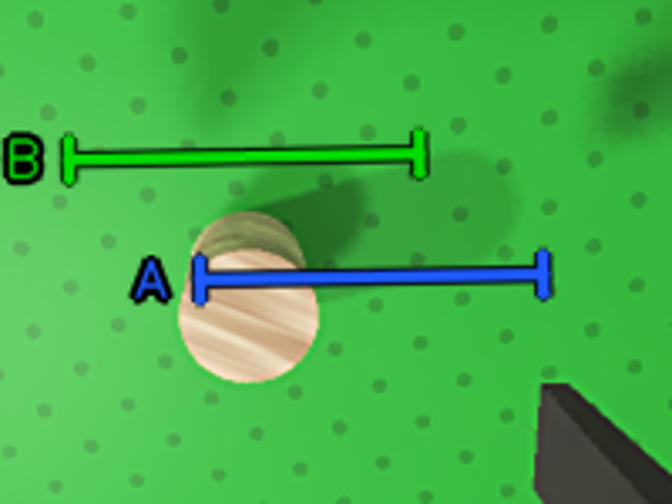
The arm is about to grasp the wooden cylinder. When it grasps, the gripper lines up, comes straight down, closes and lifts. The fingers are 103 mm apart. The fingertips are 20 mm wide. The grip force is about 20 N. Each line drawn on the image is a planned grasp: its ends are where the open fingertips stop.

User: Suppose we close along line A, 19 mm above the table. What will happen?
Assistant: A finger hits the wooden cylinder on the way in.
